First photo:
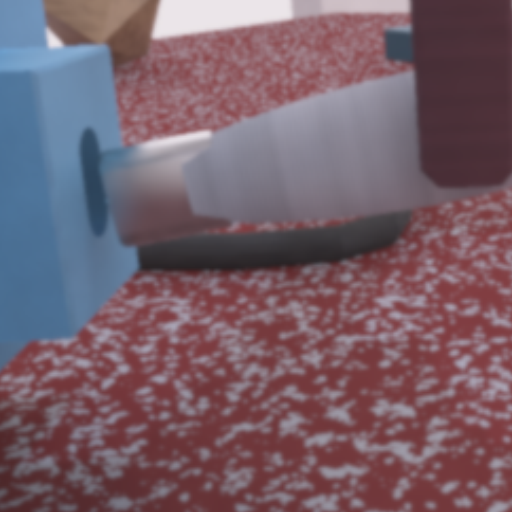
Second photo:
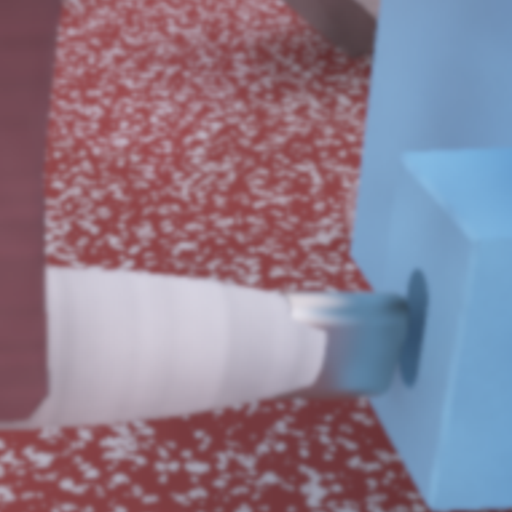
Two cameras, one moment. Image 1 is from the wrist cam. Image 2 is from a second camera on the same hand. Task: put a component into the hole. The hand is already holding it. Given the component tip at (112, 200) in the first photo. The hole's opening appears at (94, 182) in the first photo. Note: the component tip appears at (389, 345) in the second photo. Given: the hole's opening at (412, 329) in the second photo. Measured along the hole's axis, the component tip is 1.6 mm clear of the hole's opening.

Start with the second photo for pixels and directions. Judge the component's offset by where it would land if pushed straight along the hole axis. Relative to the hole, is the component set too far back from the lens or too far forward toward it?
Too far back from the lens, 1 mm.
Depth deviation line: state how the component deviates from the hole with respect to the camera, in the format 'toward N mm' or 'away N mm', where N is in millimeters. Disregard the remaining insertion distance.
away 1 mm
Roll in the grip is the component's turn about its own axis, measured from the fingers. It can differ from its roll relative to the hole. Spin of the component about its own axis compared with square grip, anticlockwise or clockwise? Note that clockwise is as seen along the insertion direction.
Clockwise
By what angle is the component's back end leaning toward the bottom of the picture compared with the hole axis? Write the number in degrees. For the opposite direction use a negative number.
-2
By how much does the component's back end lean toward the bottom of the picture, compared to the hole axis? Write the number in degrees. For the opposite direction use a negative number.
-2
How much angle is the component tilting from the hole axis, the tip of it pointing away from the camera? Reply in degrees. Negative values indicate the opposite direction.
12
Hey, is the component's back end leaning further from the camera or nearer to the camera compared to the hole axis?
Nearer
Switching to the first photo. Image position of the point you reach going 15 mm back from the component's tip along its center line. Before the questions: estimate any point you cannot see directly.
(273, 168)
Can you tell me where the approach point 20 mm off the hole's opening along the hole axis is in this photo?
(310, 173)
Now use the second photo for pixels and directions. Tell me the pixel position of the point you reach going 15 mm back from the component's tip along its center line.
(216, 347)
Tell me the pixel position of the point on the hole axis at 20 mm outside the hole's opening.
(166, 340)
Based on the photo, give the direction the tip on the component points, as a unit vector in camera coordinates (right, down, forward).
[0.98, -0.03, 0.21]
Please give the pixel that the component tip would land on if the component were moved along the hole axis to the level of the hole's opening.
(408, 344)
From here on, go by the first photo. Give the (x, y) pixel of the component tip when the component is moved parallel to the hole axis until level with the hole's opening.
(95, 201)
